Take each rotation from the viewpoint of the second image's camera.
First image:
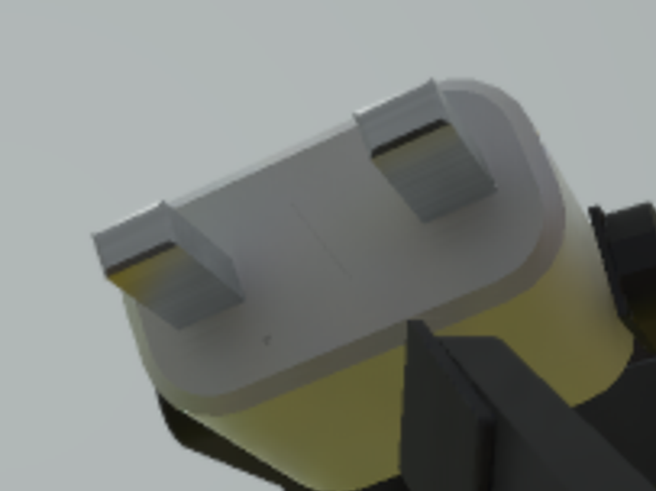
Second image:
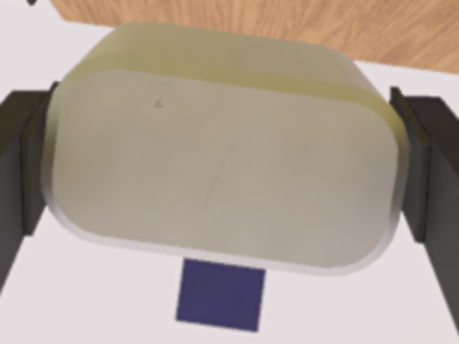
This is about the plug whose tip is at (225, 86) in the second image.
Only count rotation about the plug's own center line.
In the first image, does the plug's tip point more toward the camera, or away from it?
Toward

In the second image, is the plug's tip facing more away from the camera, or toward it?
Away

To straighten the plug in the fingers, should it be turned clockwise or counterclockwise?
Counterclockwise

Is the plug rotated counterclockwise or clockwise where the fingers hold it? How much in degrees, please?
7° clockwise
